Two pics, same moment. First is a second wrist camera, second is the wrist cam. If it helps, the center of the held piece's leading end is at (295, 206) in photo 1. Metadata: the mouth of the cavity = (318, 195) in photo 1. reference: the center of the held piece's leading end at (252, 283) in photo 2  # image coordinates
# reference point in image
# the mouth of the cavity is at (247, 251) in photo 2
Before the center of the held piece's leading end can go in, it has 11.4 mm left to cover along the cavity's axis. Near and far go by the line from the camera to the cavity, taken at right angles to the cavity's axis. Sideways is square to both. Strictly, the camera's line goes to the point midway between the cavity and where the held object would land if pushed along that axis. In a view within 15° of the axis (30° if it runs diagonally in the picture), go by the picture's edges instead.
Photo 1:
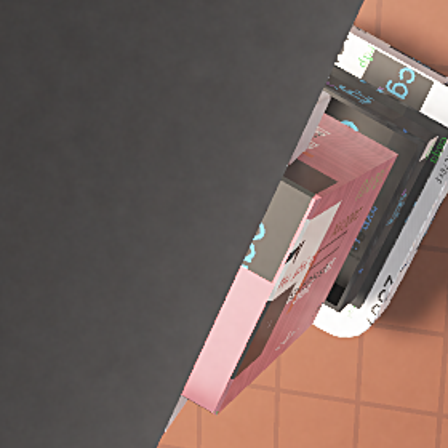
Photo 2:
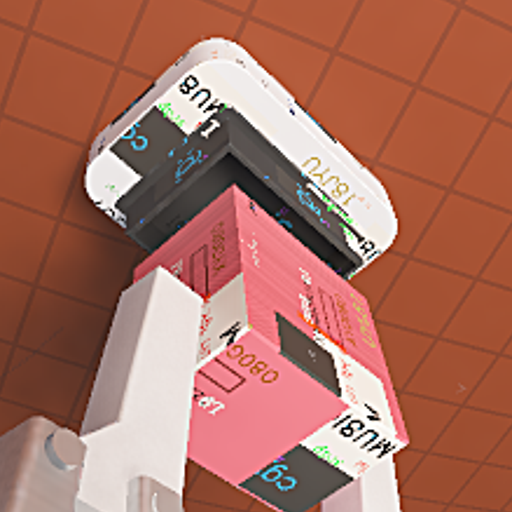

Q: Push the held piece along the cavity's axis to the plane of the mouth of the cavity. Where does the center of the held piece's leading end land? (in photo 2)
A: (248, 250)
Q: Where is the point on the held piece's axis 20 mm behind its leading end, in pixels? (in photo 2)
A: (261, 351)
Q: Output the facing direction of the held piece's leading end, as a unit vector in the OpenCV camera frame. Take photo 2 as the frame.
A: [-0.16, -0.42, 0.89]
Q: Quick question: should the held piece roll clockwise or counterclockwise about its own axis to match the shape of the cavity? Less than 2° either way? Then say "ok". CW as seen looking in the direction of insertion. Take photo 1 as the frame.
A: ok
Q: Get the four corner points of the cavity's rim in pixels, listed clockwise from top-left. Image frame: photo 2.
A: (133, 235), (229, 151), (357, 265), (264, 337)
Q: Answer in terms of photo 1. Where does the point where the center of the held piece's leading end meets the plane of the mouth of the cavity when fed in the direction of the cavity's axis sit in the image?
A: (316, 195)
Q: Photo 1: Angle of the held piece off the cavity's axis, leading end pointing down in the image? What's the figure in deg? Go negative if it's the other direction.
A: 0
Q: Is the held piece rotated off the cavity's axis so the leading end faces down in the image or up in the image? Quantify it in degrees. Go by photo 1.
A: 0°
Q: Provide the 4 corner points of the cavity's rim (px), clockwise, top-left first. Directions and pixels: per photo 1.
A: (299, 78), (418, 144), (336, 306), (224, 243)
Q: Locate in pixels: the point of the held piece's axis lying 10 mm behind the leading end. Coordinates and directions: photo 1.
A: (273, 218)
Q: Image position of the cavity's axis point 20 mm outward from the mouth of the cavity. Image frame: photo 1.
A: (278, 217)
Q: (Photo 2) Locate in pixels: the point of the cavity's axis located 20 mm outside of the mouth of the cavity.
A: (255, 312)
